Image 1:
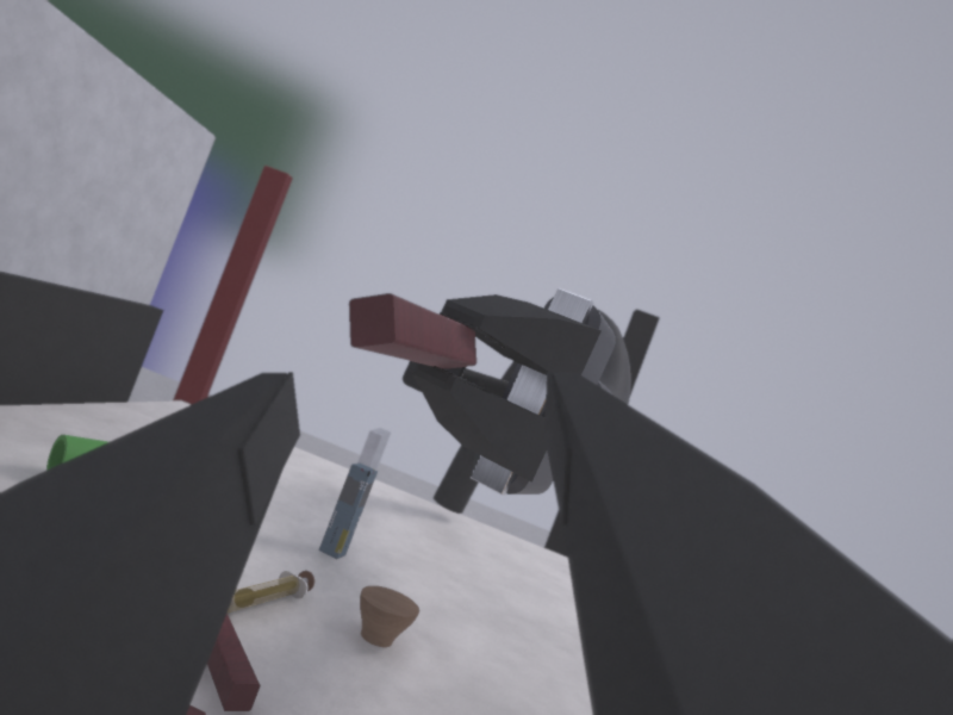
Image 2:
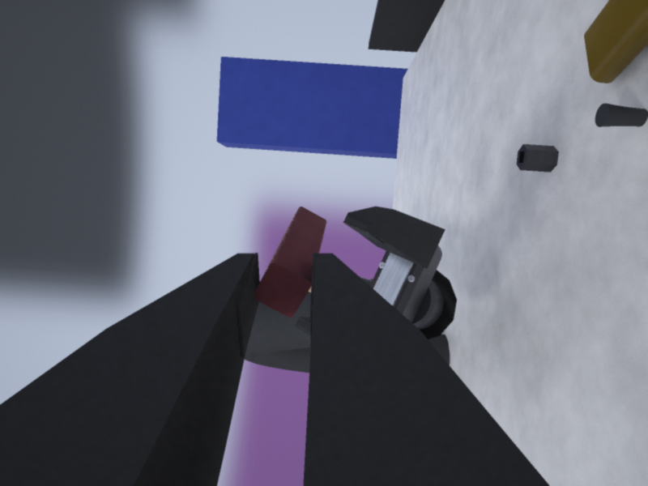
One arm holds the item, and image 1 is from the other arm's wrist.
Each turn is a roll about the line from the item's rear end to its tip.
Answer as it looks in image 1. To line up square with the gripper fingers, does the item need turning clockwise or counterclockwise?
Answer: Clockwise
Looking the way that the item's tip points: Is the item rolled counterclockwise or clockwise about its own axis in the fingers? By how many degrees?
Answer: 29° clockwise
